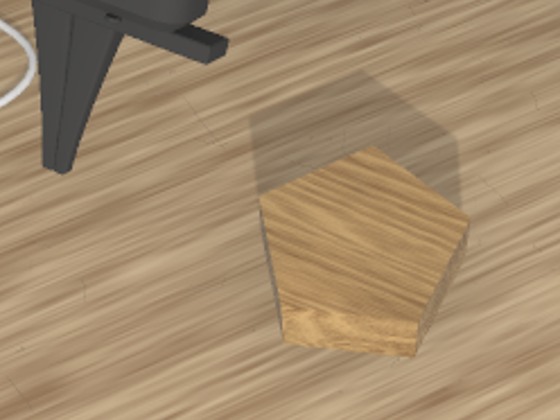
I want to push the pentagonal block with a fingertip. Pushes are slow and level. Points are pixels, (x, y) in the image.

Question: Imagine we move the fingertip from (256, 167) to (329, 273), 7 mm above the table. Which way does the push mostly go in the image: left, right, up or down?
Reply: down

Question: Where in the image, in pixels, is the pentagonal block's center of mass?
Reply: (359, 255)

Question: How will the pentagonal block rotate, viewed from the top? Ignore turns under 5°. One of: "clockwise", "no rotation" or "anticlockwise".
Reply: anticlockwise
